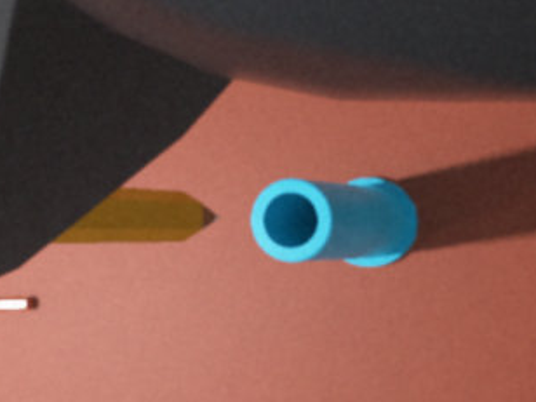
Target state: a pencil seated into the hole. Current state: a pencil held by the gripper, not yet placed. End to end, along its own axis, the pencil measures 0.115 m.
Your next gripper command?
It's lined up and straight, so push it straight in.
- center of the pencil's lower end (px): [216, 217]
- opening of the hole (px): [289, 220]
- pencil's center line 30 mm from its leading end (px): [120, 215]
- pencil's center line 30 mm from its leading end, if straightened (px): [119, 214]
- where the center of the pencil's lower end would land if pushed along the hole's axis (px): [290, 219]
